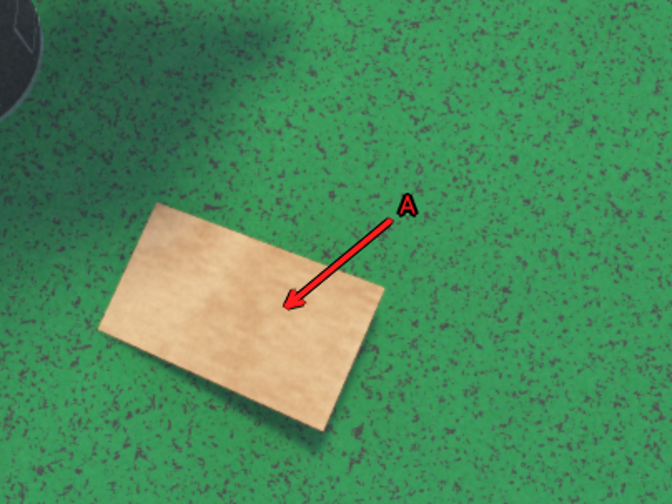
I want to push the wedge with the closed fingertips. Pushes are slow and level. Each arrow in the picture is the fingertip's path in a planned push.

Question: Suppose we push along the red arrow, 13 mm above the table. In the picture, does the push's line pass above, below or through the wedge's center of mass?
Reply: Through it

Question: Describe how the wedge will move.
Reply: It slides along with almost no turn.
